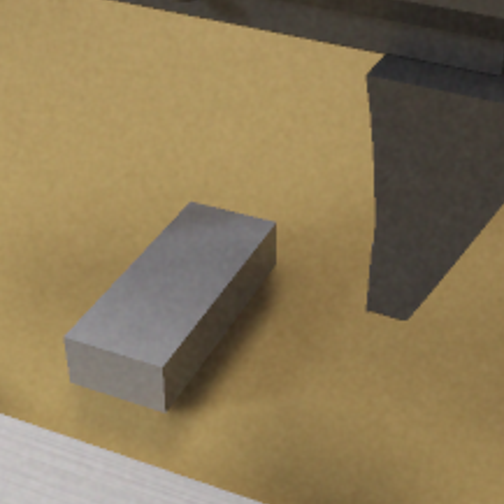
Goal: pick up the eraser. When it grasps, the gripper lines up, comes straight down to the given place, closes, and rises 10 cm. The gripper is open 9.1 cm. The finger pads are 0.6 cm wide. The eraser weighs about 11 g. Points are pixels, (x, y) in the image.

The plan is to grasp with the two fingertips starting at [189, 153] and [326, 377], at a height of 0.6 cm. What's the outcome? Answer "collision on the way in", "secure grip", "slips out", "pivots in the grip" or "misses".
slips out
